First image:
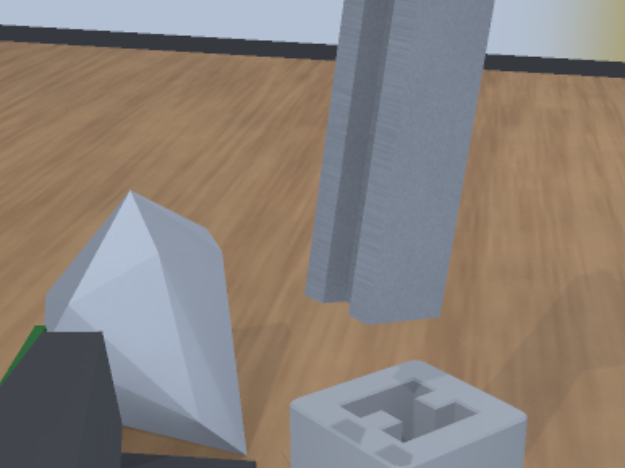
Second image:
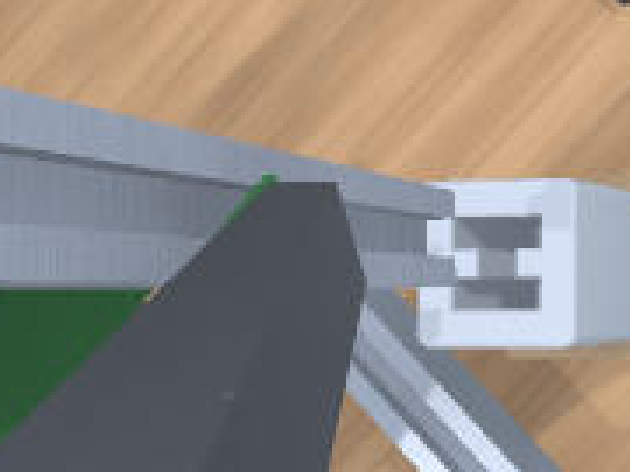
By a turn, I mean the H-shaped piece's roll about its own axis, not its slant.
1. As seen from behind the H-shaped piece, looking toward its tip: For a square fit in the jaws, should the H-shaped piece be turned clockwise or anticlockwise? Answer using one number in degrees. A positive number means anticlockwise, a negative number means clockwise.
-1.5
